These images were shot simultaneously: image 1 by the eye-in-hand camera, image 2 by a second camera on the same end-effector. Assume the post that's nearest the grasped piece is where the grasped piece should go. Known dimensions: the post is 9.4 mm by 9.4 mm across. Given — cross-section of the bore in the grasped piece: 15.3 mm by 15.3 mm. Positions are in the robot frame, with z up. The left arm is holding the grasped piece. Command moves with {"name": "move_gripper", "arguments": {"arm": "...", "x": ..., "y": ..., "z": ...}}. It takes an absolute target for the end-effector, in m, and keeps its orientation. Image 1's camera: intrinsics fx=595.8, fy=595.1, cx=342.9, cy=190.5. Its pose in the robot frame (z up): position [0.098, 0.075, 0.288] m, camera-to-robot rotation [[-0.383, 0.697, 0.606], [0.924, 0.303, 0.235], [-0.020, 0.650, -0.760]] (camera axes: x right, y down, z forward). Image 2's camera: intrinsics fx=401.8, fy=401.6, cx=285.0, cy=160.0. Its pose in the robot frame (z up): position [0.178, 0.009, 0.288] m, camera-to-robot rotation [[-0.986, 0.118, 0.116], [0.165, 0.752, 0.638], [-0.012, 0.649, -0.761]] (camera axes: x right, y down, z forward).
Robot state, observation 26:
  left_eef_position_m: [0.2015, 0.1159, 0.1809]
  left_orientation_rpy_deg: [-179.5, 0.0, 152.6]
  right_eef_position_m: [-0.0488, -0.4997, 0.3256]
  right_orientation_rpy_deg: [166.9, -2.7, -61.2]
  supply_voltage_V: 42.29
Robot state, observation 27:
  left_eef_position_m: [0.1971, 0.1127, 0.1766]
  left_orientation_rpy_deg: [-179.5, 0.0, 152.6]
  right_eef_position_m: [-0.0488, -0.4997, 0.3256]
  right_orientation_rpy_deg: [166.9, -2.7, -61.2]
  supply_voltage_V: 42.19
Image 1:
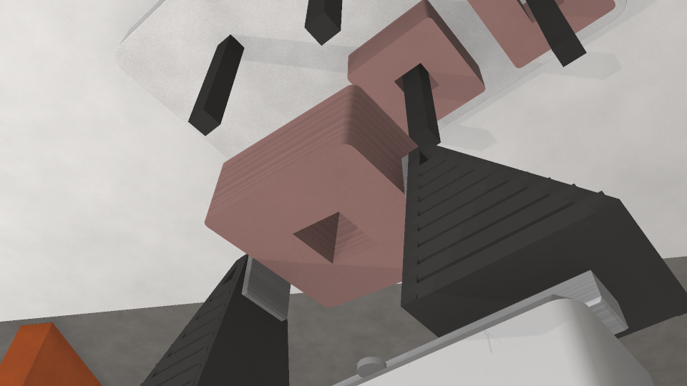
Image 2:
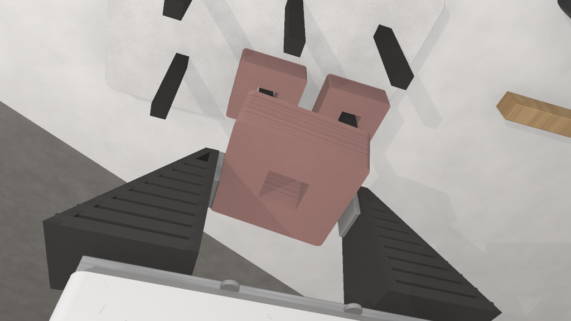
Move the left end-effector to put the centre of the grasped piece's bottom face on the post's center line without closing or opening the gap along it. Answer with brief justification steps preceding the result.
Now at [0.1971, 0.1127, 0.1766]
Move by [-0.0034, -0.0112, 0.0000]
x: 0.1971 - 0.0034 = 0.1937
y: 0.1127 - 0.0112 = 0.1015
z: 0.1766 + 0.0000 = 0.1766
=> {"name": "move_gripper", "arguments": {"arm": "left", "x": 0.1937, "y": 0.1015, "z": 0.1766}}
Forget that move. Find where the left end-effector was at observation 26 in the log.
[0.2015, 0.1159, 0.1809]
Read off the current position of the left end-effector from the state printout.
[0.1971, 0.1127, 0.1766]
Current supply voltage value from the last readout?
42.19 V
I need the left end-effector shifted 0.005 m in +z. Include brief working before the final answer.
Now at [0.1971, 0.1127, 0.1766]
Move by [0.0000, 0.0000, 0.0050]
x: 0.1971 + 0.0000 = 0.1971
y: 0.1127 + 0.0000 = 0.1127
z: 0.1766 + 0.0050 = 0.1816
=> {"name": "move_gripper", "arguments": {"arm": "left", "x": 0.1971, "y": 0.1127, "z": 0.1816}}
